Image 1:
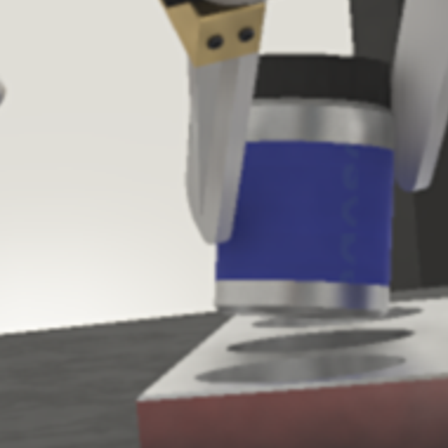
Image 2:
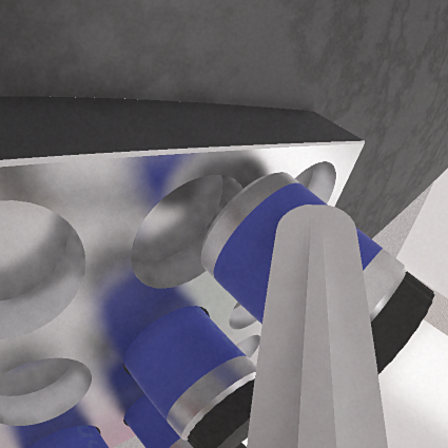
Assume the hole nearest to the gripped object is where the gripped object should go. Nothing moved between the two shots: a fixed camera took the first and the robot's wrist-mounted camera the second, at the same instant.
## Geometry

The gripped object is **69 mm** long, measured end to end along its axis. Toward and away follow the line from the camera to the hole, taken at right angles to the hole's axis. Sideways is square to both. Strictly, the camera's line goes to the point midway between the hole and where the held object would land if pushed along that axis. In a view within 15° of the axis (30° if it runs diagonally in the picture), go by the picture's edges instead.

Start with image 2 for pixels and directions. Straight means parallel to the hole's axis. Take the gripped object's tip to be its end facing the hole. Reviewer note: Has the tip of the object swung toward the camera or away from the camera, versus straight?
The tip has swung 9° toward the camera.

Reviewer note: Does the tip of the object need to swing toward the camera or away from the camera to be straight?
The tip needs to swing 9° away from the camera.
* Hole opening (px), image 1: [320, 340]

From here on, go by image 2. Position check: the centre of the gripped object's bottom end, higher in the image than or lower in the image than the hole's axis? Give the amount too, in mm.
Higher, 17.8 mm

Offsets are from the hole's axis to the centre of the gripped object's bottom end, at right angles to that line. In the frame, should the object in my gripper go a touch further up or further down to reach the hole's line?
down
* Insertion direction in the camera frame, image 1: [0.09, 0.99, 0.09]
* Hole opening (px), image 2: [193, 235]
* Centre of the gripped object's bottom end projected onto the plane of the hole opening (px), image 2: [236, 212]
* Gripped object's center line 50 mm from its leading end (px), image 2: [349, 309]

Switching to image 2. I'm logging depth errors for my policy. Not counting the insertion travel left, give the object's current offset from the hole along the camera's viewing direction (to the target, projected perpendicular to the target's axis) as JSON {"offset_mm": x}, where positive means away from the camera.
{"offset_mm": 10.1}

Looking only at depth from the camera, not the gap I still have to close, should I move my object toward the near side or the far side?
Toward the near side.
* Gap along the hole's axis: 5.2 mm
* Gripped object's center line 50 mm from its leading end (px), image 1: [307, 133]
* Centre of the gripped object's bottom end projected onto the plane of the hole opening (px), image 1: [302, 335]
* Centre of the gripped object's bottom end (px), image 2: [245, 220]
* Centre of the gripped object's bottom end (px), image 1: [300, 316]
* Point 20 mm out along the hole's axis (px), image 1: [314, 265]

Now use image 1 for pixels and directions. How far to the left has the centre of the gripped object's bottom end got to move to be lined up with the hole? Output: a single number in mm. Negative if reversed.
-4.8

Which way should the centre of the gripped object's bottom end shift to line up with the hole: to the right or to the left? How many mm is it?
Right, 4.8 mm

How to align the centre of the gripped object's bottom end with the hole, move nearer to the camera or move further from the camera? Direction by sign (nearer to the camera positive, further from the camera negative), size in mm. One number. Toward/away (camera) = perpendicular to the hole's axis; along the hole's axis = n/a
+19.9

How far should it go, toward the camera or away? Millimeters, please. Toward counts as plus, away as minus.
+19.9 mm
